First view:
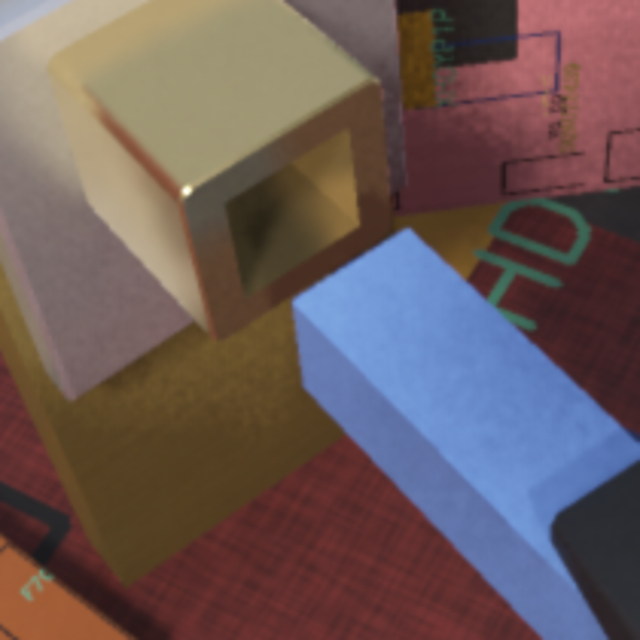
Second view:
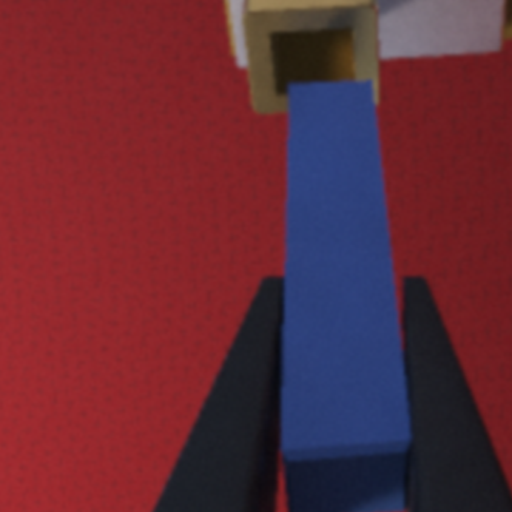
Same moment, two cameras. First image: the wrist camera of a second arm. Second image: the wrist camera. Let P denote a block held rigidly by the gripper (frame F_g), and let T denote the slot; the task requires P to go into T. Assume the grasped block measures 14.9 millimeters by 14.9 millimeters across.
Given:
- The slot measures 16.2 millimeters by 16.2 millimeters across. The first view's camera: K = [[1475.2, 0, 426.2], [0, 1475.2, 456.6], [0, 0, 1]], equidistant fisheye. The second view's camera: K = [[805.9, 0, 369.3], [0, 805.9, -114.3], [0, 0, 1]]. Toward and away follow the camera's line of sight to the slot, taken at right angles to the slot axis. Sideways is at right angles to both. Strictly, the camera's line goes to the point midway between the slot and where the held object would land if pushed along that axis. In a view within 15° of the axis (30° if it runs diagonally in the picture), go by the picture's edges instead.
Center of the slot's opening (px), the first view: (295, 215)
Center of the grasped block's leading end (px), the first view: (350, 304)
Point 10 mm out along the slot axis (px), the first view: (351, 268)
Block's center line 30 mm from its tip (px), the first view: (538, 492)
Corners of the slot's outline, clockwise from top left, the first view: (224, 203), (348, 127), (359, 225), (244, 299)
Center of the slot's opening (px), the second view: (313, 62)
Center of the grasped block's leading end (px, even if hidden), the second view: (331, 110)
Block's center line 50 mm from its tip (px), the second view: (343, 384)
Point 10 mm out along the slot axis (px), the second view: (313, 98)
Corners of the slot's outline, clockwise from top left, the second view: (268, 32), (353, 27), (356, 90), (275, 96)
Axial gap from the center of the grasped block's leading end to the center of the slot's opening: 11.6 mm
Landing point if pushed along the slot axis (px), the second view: (330, 68)
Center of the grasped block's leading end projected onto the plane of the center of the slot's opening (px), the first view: (286, 241)
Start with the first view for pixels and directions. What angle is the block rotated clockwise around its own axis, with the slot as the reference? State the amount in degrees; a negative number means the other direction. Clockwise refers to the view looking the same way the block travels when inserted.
1.4
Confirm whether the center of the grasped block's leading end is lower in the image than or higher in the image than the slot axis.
Lower
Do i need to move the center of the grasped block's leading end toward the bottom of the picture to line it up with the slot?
No
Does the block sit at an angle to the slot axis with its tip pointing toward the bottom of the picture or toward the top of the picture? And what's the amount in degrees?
Up, 0.2°
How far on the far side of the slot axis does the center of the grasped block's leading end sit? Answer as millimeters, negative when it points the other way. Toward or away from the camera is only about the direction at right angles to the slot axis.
2.3
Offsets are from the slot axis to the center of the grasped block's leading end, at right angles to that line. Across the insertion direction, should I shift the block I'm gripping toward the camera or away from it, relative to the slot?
I should shift it toward the camera.
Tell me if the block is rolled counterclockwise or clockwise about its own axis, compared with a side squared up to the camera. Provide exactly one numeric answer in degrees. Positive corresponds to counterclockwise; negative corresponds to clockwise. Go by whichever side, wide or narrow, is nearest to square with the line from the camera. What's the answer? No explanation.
-23.6
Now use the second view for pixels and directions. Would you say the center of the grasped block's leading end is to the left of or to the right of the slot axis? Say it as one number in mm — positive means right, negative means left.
3.3
